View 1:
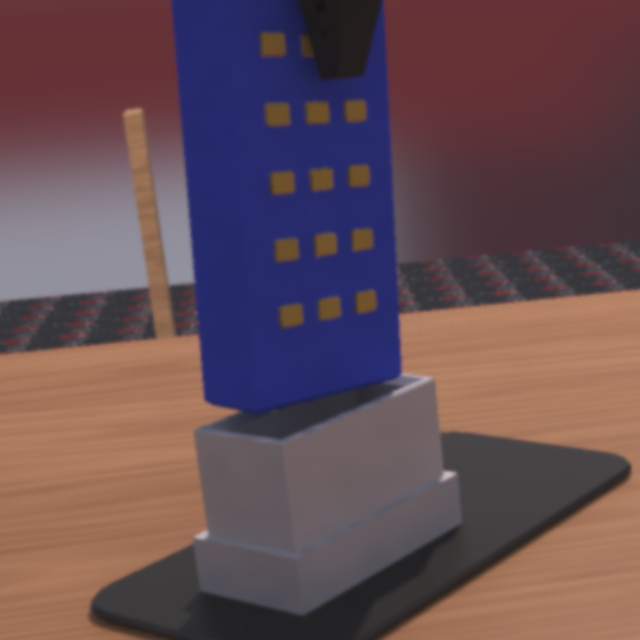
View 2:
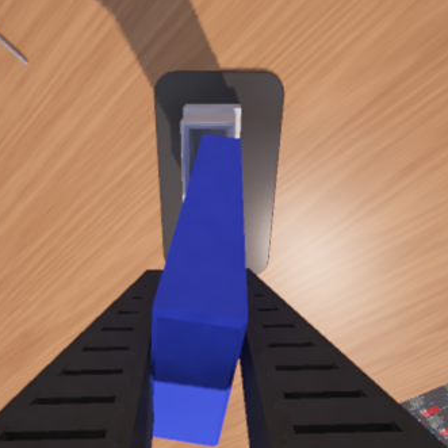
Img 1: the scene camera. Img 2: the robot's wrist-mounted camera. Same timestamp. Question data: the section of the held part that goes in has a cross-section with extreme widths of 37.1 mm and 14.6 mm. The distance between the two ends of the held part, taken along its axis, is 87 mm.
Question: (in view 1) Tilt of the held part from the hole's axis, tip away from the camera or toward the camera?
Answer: toward

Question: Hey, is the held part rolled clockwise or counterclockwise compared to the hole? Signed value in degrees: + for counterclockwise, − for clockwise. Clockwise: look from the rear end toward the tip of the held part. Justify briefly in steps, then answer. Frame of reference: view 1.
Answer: Across its tip, its midline runs from (234, 409) to (373, 375)
Matched to the hole, that would run from (241, 411) to (366, 374)
So it's rolled about 6° clockwise
Answer: -6

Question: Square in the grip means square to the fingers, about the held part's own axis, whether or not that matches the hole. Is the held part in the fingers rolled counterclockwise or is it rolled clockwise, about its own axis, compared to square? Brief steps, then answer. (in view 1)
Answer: Across its tip, its midline runs from (234, 409) to (373, 375)
Square in the fingers, that would run from (240, 410) to (366, 374)
So it's rolled about 6° clockwise
Answer: clockwise

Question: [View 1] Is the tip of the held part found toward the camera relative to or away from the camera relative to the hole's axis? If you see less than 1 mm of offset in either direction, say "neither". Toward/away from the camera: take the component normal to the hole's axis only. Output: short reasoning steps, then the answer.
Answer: View 1: tip at (307, 391), hole at (319, 401)
View 2: tip at (216, 178), hole at (207, 175)
Let g be the gap along the axis, d the offset away from view 1's camera, and s the offset to the right in view 1
s ≈ -2.1 mm
In view 1 it looks 2.2 mm out along the axis: 0.96 g + 0.27 d = 2.2
In view 2 it looks 3.6 mm across the axis (right is positive): 0.82 d - 0.58 s = 3.6
Solving: g = 1.5 mm, d = 2.9 mm
Answer: away
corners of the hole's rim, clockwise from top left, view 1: (216, 426), (353, 372), (413, 379), (280, 436)
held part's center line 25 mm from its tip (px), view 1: (298, 263)
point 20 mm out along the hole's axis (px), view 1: (307, 300)
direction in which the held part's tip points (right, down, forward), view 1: [0.01, 0.97, 0.23]
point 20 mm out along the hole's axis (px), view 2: (203, 195)
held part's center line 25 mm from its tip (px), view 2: (212, 209)
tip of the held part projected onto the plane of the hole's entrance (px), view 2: (216, 177)
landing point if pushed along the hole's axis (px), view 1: (308, 398)
